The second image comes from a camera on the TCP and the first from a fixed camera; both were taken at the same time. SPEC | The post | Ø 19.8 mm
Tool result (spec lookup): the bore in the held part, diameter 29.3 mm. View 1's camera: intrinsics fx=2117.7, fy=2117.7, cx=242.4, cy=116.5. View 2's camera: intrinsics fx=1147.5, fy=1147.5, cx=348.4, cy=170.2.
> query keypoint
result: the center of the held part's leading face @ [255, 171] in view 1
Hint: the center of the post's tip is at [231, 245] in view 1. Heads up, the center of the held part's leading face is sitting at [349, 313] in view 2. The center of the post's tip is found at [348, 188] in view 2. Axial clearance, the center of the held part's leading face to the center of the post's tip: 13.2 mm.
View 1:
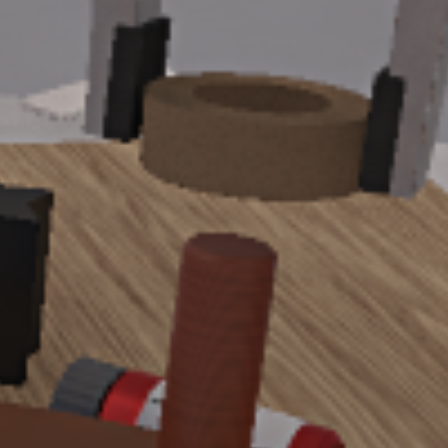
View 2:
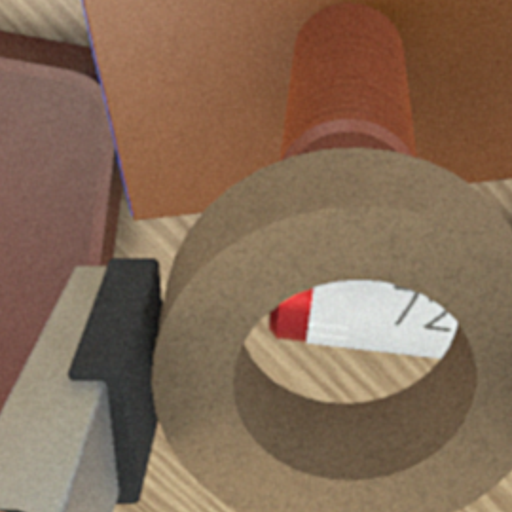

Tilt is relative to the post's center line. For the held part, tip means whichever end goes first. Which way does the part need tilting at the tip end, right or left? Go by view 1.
Left
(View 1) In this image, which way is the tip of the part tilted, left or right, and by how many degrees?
Right, 3 degrees
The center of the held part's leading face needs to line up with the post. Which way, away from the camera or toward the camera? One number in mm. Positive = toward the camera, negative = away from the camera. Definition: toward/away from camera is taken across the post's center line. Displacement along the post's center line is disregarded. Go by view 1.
+11
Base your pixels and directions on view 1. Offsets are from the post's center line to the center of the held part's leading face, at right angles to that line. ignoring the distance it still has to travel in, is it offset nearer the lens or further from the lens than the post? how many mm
further from the lens, 11 mm
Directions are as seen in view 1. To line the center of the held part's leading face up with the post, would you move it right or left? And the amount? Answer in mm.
left, 3 mm
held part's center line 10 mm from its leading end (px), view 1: [259, 124]
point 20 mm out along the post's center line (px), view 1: [244, 151]
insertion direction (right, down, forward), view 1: [-0.13, 0.96, 0.23]
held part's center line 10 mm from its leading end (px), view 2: [353, 357]
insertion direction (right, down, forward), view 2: [0.00, -0.44, 0.90]
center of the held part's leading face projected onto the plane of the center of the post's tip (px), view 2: [349, 262]
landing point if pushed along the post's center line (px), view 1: [247, 231]
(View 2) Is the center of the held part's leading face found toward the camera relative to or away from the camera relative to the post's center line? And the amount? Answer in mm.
away, 12 mm
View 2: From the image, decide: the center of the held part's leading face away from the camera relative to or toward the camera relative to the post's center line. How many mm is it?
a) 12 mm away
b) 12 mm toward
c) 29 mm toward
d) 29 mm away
a
